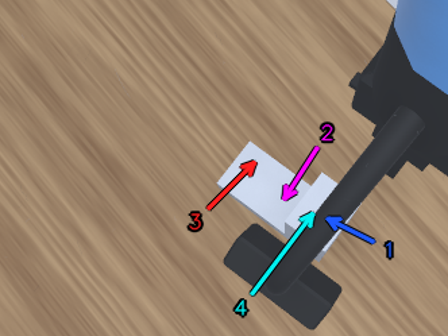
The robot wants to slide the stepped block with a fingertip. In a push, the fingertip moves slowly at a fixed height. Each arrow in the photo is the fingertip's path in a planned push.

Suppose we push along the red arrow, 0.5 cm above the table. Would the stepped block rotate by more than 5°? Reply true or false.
true
